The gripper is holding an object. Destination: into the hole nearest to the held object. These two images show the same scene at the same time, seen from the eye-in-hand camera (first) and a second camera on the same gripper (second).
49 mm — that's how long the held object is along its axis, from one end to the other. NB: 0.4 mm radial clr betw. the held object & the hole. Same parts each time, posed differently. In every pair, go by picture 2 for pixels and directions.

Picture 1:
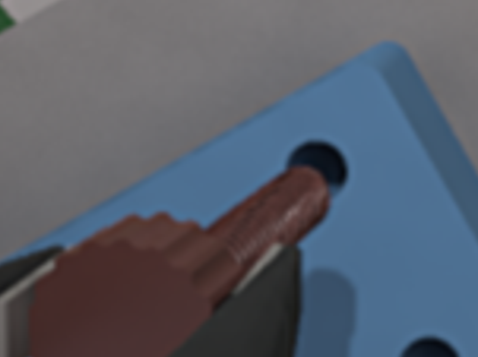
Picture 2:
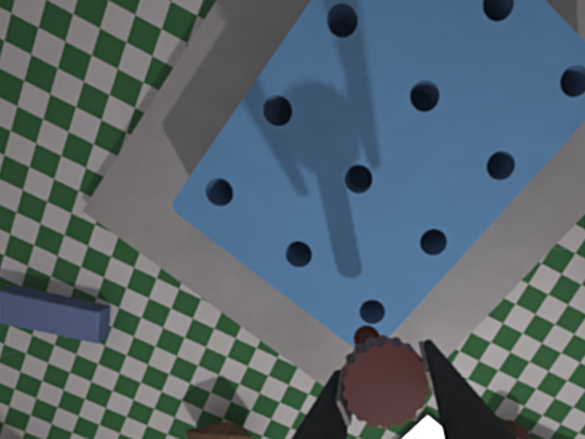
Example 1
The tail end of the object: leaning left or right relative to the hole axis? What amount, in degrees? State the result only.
Right, 8 deg

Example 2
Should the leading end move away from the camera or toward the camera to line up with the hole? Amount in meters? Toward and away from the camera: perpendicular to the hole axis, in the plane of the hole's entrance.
Toward, 0.0024 m

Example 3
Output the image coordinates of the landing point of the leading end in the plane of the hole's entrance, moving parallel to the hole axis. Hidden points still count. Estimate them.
[367, 317]

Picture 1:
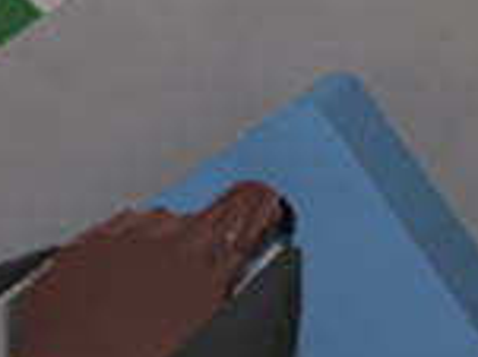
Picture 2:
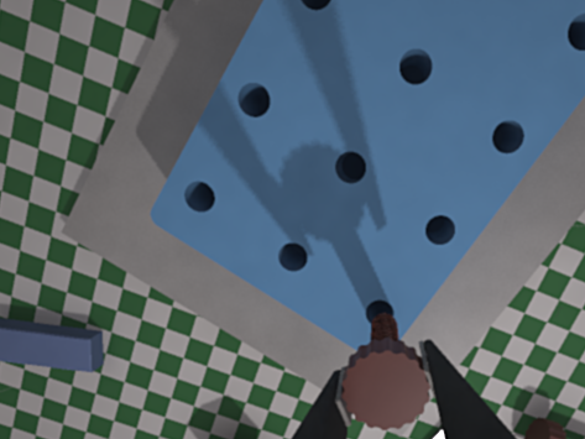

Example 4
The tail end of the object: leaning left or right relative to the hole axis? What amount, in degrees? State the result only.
0 deg

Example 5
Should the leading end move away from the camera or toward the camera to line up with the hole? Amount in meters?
Toward, 0.0031 m

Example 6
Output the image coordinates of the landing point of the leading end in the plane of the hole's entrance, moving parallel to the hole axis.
[384, 320]
